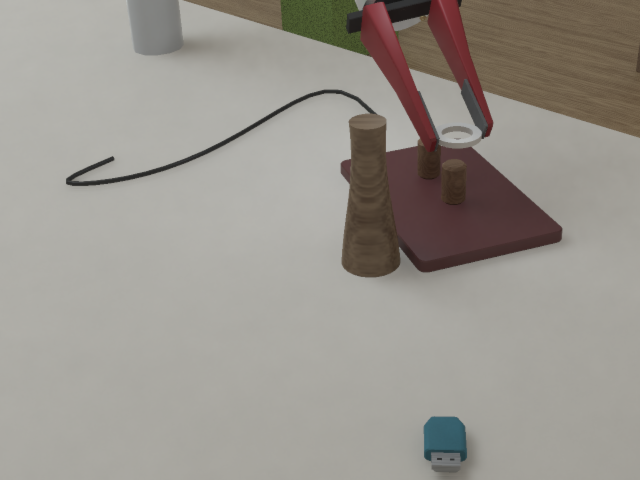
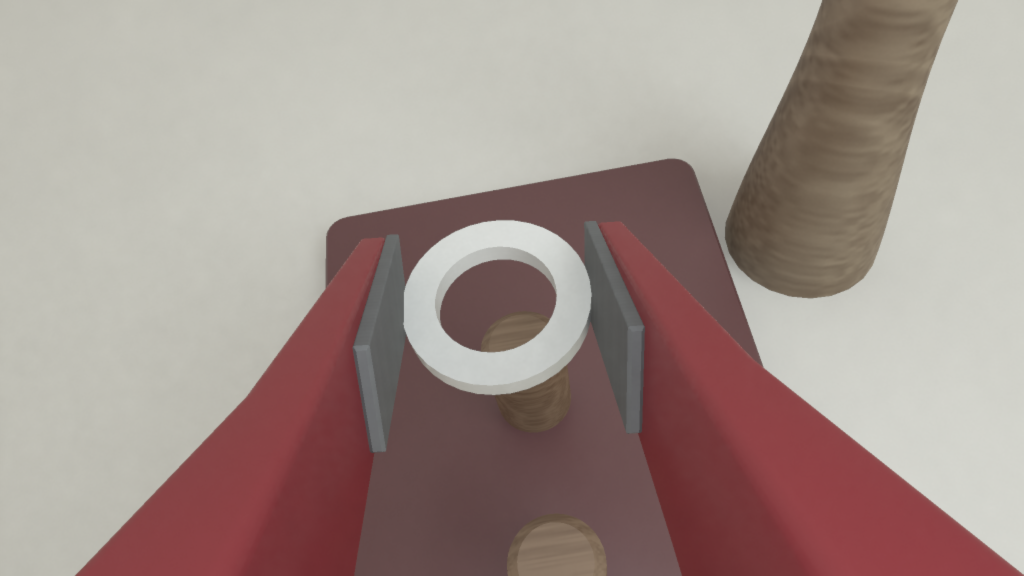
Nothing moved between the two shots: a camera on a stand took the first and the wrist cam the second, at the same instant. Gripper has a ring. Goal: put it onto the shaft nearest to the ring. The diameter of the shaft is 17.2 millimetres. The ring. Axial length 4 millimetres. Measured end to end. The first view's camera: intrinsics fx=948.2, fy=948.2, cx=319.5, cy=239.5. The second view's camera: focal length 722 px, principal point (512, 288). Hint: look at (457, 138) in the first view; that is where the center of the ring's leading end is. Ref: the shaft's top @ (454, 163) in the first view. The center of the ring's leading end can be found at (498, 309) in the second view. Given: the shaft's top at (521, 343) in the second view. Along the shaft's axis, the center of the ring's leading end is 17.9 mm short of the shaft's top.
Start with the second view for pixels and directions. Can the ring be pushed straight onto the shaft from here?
Not yet. Move the ring 2.6 mm to the right and 1.6 mm away from the viewer. Then guide it straight on.
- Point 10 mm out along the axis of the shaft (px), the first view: (454, 150)
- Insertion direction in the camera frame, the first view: [0.05, 0.85, 0.52]
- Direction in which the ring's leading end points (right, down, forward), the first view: [0.05, 0.85, 0.52]
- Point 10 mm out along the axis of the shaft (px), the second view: (515, 319)
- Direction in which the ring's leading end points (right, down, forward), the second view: [0.12, 0.52, 0.85]
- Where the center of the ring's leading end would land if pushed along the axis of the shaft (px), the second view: (510, 353)
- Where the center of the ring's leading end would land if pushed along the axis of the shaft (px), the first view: (456, 161)
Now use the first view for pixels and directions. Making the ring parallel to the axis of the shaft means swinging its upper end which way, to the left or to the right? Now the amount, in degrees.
0°
